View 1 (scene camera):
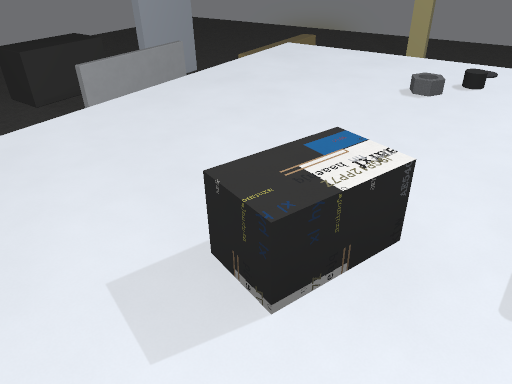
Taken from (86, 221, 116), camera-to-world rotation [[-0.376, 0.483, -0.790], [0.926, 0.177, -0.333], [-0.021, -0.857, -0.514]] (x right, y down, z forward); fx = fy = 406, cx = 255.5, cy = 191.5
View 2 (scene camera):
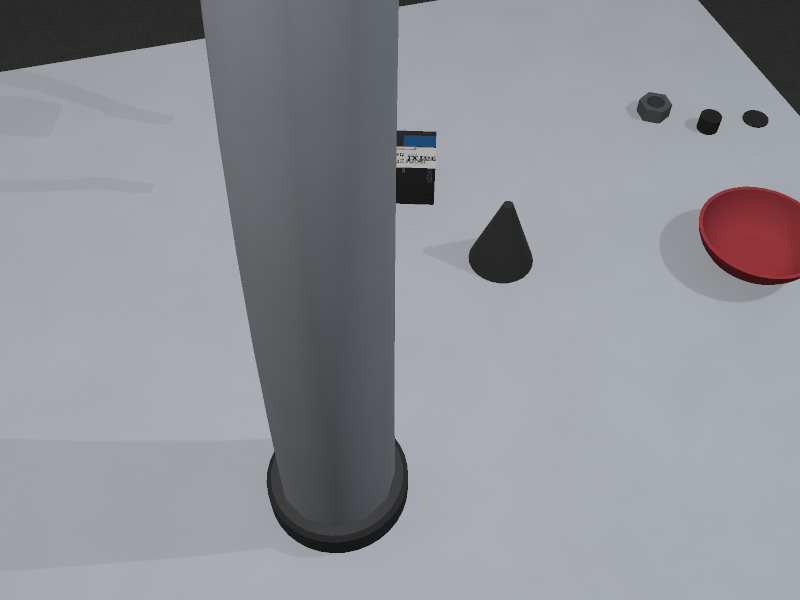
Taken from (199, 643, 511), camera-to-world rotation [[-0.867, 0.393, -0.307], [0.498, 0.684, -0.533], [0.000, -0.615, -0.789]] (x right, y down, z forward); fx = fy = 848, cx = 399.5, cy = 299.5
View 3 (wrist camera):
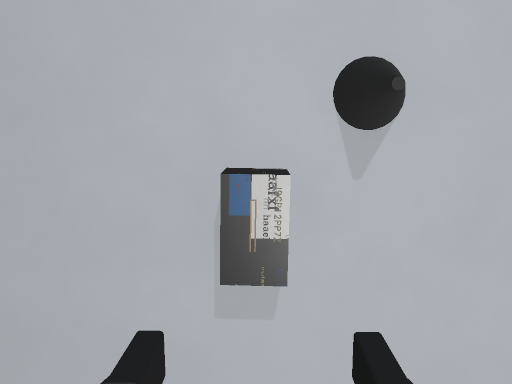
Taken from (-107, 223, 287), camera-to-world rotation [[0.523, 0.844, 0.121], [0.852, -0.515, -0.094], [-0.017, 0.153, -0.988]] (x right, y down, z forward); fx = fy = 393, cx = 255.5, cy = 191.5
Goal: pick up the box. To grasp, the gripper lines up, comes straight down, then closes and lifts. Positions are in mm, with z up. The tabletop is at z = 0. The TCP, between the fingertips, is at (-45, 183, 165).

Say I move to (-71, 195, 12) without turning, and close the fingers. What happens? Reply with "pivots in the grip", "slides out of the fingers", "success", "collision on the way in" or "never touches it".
success

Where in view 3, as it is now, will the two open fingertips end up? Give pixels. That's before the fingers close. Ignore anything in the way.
(211, 195) and (300, 195)

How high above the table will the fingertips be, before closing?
12 mm

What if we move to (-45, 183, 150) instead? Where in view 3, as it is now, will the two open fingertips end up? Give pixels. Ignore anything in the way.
(175, 331) and (343, 332)
